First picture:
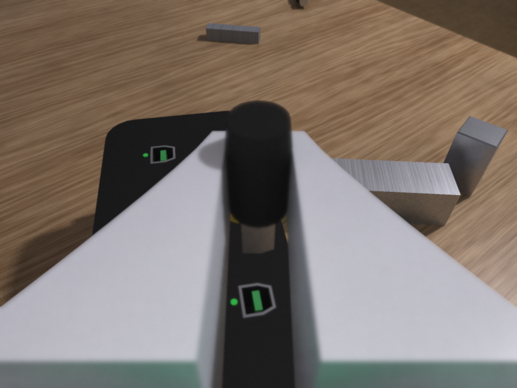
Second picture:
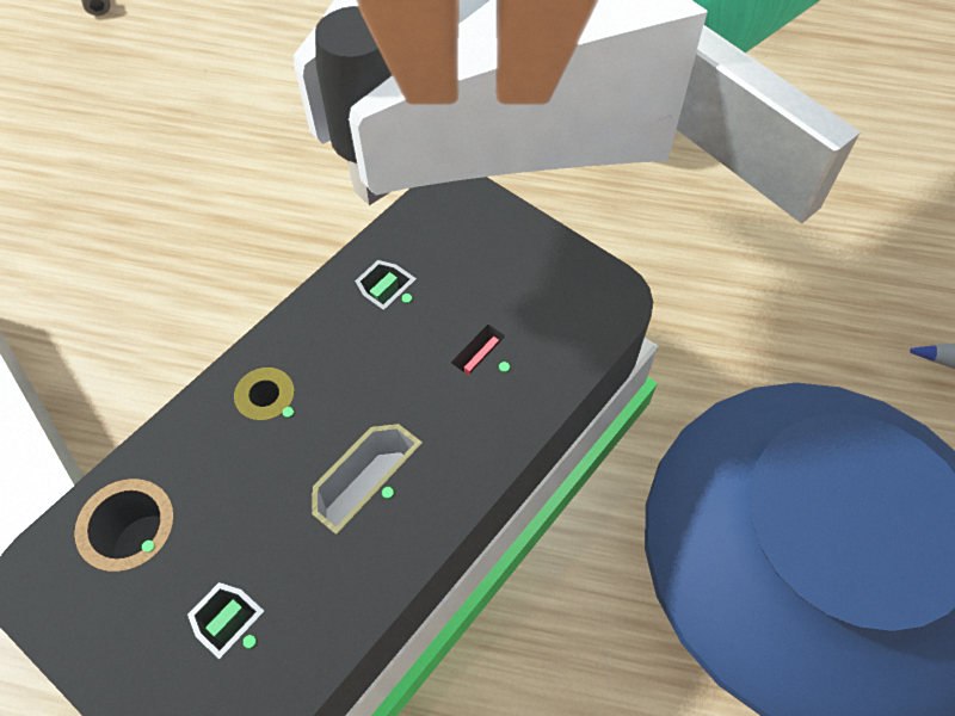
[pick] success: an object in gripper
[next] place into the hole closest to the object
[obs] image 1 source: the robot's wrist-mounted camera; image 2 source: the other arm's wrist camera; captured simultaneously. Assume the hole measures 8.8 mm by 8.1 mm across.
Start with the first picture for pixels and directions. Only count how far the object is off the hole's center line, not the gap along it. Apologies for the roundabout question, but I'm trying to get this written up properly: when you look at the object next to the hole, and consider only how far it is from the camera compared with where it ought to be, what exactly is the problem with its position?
It's too close to the camera

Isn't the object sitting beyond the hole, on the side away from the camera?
No

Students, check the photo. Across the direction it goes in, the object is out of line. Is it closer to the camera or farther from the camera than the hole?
Closer

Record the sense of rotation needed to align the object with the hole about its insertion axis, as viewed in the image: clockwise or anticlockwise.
anticlockwise

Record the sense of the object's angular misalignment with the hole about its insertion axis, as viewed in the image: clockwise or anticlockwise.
clockwise

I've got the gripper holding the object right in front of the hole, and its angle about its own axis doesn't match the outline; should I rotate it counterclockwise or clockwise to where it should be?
Rotate it 10° counterclockwise.
